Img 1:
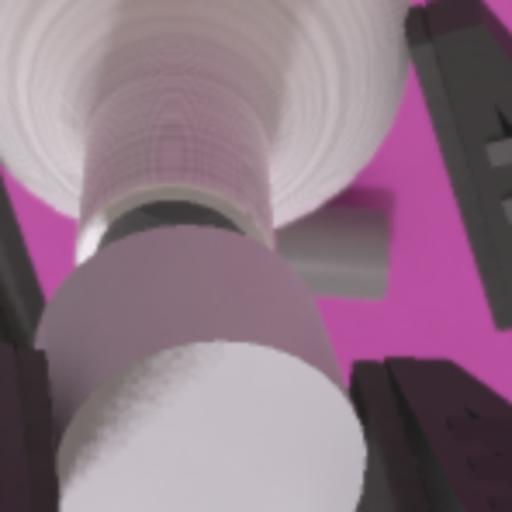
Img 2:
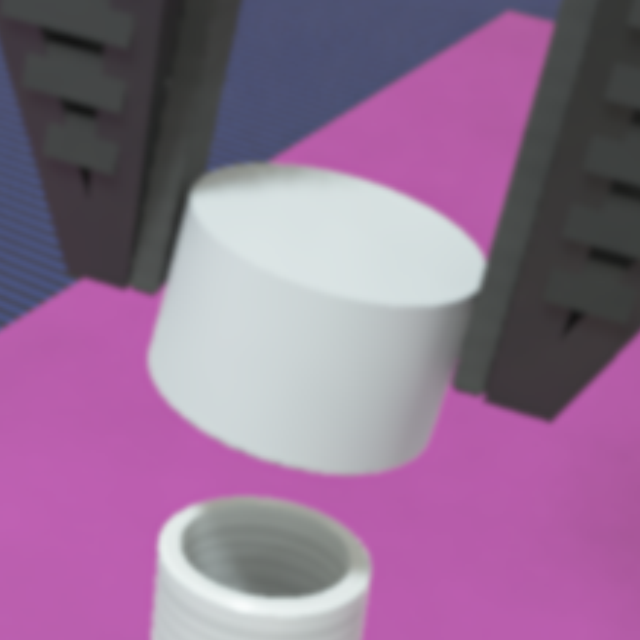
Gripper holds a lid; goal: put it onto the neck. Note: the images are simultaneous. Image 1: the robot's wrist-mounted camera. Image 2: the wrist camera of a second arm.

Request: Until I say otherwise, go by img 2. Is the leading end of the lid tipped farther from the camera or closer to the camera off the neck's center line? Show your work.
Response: If it were straight, the lid would be seen about 63° from end-on
It's seen about 62° from end-on
Its back end leans 63 - 62 = 1° closer to the camera, so its leading end points farther from the camera
Answer: farther

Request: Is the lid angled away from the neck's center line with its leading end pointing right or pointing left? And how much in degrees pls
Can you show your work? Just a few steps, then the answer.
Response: Leading end at [287, 393]
10 mm back along its center line: [329, 255]
If it were straight, that would be at [303, 249]
The difference has a component of 26.5 px right
At about 16.68 px/mm, that's 26.5 / 16.68 = 1.6 mm
Its back end leans asin(1.6 / 10) = 9° that way, so its leading end points left
Answer: left, 9 degrees

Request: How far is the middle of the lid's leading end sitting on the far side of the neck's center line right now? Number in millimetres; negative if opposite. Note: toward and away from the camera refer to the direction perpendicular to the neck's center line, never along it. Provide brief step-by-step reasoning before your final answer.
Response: Img 2: leading end at [287, 393], neck at [264, 549]
Img 1: leading end at [177, 346], neck at [175, 270]
Let g be the gap along the axis, d the offset away from img 2's camera, and s the offset to the right in img 2
s ≈ 0.4 mm
In img 2 it looks 9.9 mm out along the axis: 0.85 g + 0.53 d = 9.9
In img 1 it looks 4.6 mm out along the axis: 0.56 g - 0.82 d - 0.1 s = 4.6
Solving: g = 10.6 mm, d = 1.6 mm
Answer: 1.6

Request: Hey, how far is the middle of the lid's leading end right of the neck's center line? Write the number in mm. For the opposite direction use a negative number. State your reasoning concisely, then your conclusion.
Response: Leading end at [287, 393], neck at [264, 549]
Gap along the axis ≈ 10.6 mm
Pushed straight on, it lands at [271, 536]
Its miss has a component of 5.6 px right
Scale that way ≈ 15.65 px/mm
Offset = 5.6 / 15.65 = 0.4 mm
Answer: 0.4
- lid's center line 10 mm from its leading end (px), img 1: [204, 452]
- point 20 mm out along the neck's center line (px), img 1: [174, 468]
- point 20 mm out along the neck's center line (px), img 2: [295, 268]
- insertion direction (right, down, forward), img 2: [-0.03, 0.93, 0.37]
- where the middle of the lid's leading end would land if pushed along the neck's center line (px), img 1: [177, 249]
